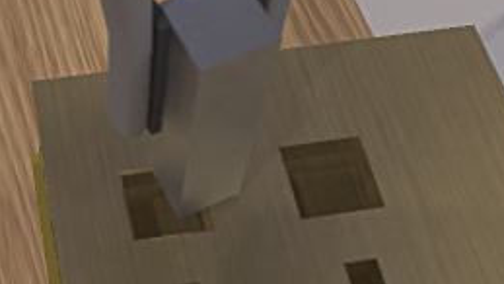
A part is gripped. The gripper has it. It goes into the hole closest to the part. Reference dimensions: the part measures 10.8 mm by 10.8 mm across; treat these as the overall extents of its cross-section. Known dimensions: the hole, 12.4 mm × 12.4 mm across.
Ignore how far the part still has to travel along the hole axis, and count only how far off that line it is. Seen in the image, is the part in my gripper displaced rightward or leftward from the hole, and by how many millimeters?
Rightward, 4 mm

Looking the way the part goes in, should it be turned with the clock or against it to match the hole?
With it

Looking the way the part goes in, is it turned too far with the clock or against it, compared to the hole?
Against it

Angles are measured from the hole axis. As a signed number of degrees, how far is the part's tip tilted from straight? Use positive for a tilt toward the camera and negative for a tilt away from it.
-5°

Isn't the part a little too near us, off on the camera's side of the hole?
No

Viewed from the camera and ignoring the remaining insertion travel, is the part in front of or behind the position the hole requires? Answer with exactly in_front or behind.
behind
